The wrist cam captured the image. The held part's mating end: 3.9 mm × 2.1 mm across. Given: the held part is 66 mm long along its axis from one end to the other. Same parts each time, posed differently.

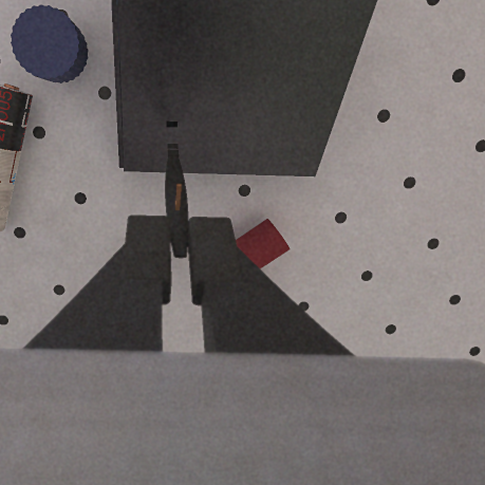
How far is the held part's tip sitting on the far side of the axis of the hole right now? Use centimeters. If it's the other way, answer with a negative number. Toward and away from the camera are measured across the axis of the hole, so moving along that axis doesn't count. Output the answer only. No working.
+0.30

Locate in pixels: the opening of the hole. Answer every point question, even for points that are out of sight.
(172, 124)

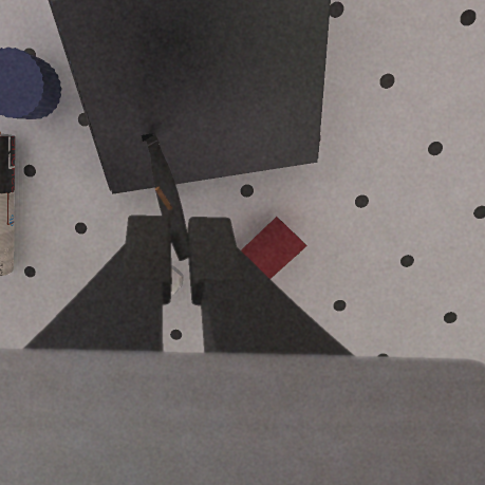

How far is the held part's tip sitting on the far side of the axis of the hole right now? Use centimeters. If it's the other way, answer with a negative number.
-0.08

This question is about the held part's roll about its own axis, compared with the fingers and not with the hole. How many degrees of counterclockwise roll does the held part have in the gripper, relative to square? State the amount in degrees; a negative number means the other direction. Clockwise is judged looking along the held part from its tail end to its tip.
+30

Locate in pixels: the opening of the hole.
(147, 137)

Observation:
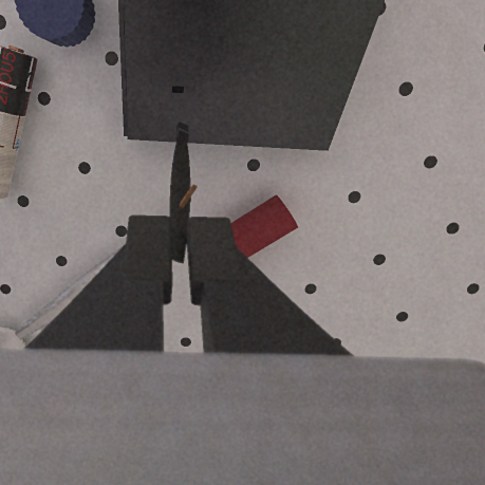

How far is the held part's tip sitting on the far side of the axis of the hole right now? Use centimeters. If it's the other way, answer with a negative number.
+0.72

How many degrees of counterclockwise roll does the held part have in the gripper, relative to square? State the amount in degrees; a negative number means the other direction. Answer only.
-23

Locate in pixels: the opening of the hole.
(177, 89)

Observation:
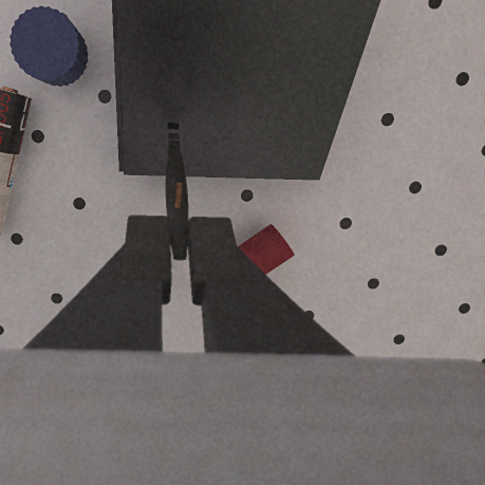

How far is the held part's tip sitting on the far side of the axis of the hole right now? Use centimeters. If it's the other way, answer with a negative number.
0.00

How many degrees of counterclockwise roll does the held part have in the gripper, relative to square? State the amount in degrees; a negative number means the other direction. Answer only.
0

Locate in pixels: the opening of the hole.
(173, 125)

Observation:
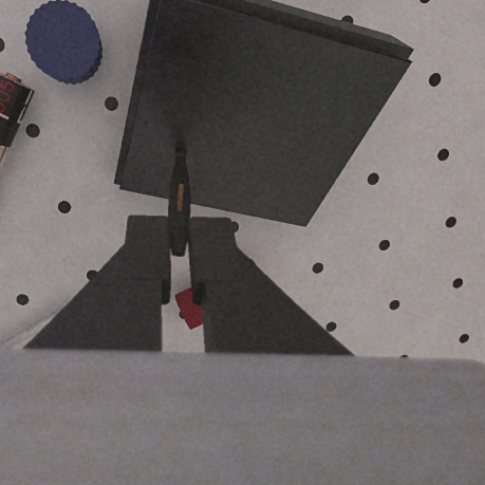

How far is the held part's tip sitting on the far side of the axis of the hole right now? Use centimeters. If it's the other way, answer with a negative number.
-0.01

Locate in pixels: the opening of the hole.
(181, 152)

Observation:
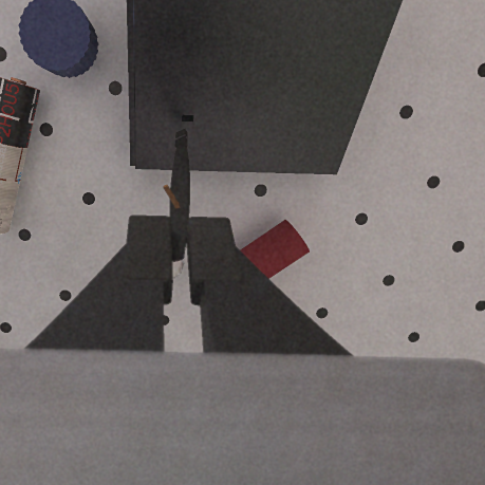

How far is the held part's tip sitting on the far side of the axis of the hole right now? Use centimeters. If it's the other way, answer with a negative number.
+0.27

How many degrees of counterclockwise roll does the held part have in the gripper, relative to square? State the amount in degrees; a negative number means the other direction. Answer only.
+29

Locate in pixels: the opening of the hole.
(187, 118)

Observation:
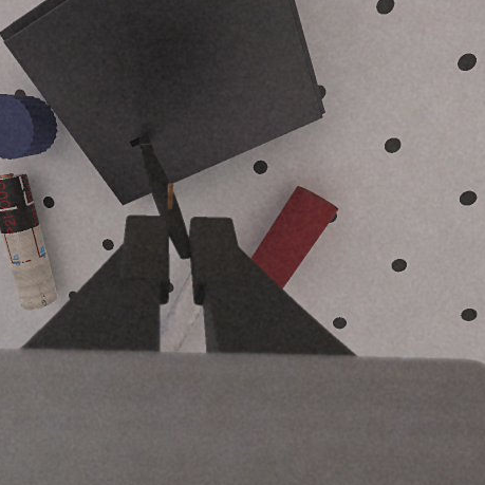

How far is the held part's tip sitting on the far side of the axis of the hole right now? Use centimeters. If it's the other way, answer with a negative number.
-0.12

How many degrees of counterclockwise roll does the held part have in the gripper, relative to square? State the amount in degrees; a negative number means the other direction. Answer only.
0

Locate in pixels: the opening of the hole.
(136, 142)

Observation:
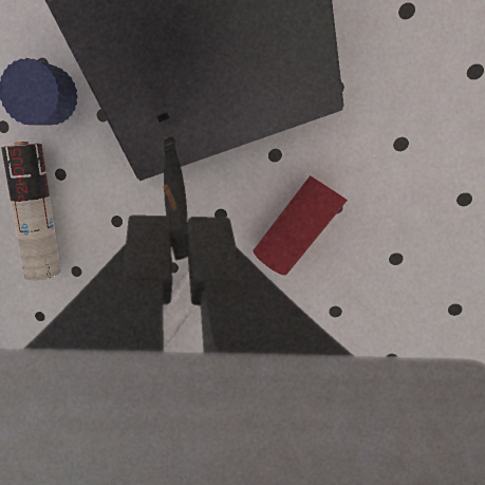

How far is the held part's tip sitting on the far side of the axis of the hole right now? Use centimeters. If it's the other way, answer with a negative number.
+0.57

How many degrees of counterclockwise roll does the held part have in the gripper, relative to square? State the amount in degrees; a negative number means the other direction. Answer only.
+23

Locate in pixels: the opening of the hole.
(163, 117)
